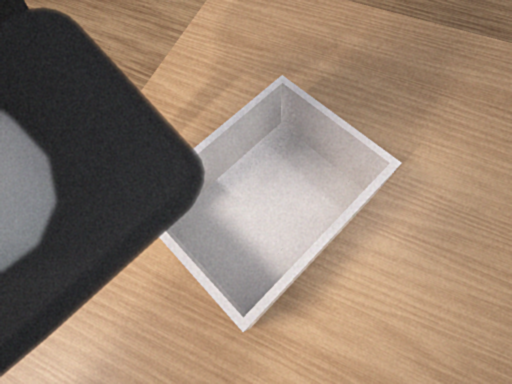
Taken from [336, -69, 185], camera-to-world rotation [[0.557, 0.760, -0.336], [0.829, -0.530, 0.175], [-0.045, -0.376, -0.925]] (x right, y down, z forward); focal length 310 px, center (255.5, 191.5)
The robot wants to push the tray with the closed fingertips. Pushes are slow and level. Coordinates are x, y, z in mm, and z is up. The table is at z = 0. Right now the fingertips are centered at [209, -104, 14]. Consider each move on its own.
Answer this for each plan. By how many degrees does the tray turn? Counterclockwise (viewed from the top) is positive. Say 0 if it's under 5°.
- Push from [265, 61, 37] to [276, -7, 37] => 0
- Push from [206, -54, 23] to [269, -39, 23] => 0
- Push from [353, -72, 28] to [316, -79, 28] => -13
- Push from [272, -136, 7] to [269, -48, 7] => -15
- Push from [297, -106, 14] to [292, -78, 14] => 0
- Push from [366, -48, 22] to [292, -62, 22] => -22
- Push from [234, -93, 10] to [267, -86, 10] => 13
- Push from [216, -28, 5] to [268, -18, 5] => -10
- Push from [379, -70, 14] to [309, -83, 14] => -18
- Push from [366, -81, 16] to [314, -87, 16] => -15
